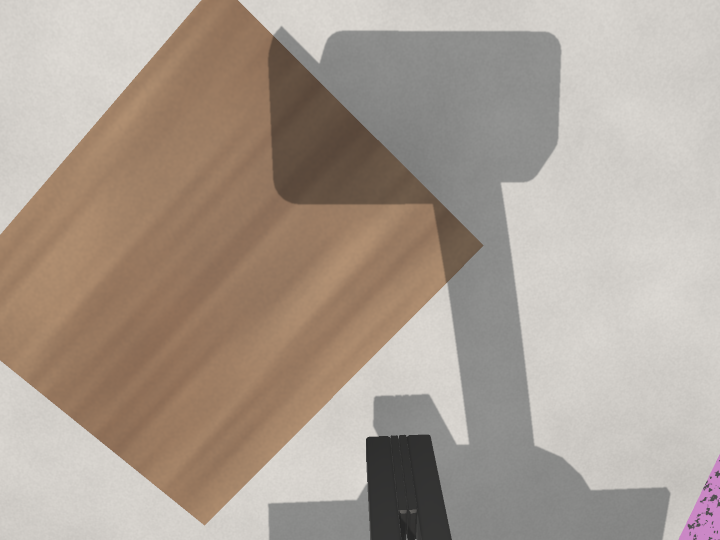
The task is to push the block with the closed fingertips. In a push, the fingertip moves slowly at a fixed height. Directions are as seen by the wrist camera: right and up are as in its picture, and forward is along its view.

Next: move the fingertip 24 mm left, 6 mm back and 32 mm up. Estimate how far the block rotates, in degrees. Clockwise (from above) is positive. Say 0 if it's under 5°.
0

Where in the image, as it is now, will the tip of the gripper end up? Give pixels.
(297, 319)

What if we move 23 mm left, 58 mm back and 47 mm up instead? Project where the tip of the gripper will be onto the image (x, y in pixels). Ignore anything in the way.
(250, 242)

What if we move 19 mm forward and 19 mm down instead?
(392, 489)

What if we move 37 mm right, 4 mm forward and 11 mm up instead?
(541, 400)
